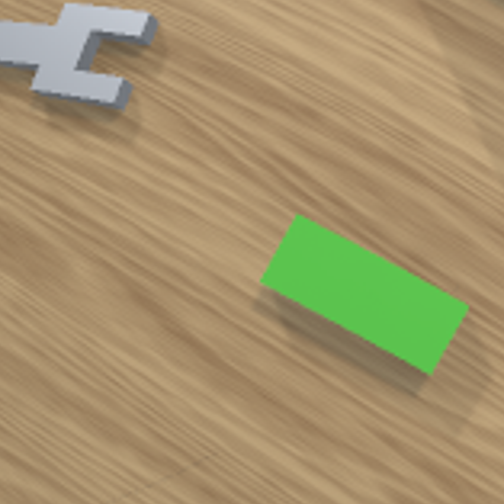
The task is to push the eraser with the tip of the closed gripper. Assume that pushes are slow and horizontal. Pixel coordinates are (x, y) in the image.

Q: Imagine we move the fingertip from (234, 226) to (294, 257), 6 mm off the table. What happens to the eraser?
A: It slides along with almost no turn.
